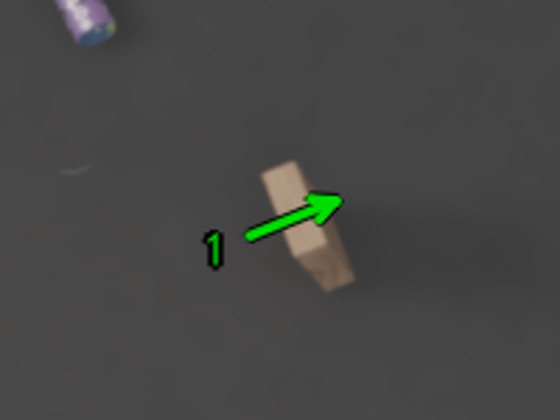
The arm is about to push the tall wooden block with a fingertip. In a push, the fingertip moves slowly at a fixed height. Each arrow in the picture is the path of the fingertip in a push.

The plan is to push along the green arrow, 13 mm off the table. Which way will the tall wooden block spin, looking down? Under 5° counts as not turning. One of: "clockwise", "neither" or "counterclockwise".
clockwise
